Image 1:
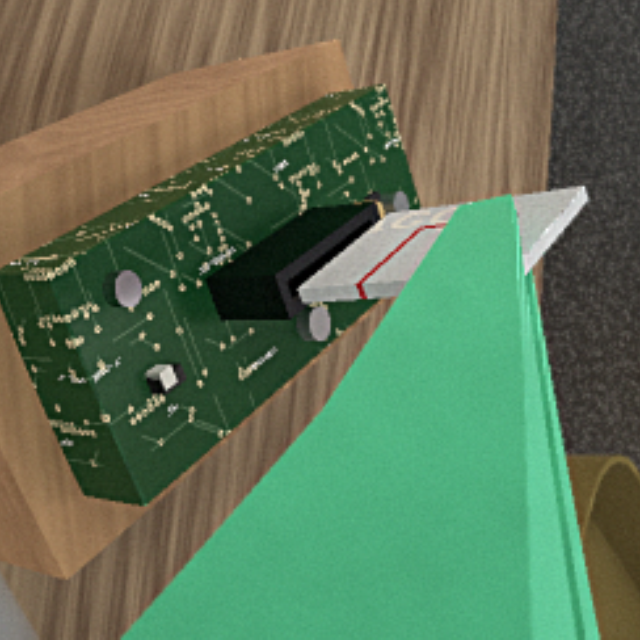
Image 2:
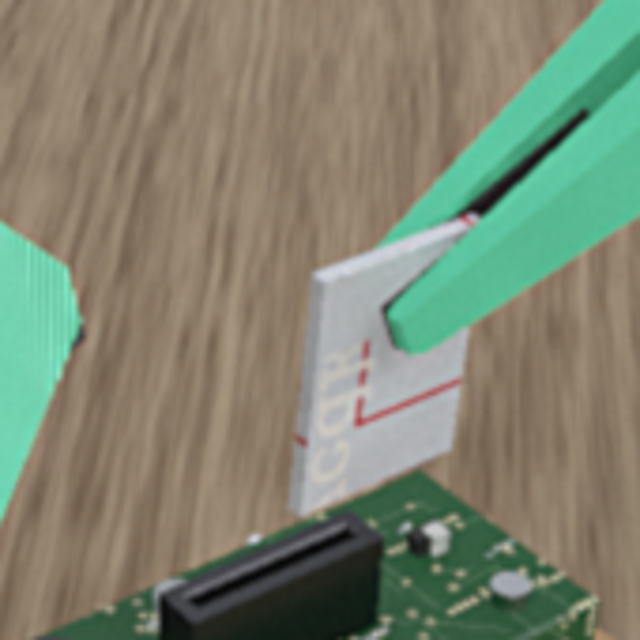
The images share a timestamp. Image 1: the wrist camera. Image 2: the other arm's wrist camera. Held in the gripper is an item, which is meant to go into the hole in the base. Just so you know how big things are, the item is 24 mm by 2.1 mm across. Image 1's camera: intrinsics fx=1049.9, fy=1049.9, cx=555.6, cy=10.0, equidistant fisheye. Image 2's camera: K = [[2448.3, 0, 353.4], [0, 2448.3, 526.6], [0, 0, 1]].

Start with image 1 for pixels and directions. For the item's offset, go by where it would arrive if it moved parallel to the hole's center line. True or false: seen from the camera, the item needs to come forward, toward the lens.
False
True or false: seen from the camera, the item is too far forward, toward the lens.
True
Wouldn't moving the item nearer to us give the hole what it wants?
No
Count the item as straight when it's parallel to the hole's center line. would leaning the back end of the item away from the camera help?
yes
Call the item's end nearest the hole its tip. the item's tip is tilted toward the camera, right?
no
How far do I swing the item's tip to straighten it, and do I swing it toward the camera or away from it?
2°, toward the camera
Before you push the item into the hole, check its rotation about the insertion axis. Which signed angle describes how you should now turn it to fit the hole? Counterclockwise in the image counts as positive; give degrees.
-2°
